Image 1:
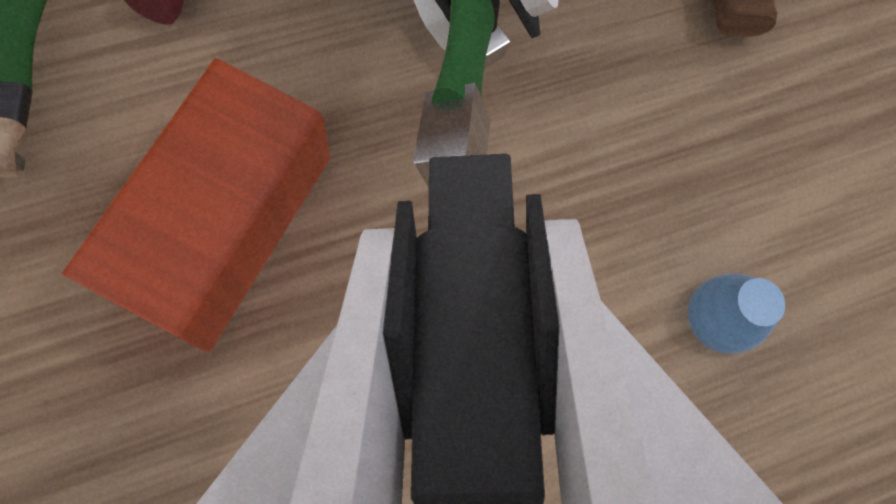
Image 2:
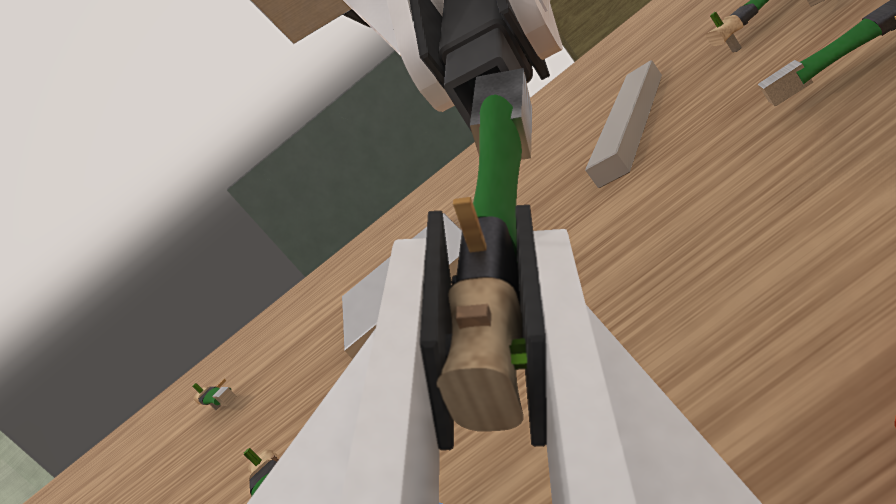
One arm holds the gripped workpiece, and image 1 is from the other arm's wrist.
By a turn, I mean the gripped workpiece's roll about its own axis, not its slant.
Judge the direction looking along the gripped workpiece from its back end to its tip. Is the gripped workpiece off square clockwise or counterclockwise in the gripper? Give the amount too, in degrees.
9.8° counterclockwise
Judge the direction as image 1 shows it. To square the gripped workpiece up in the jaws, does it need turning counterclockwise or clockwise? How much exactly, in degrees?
9.8° counterclockwise
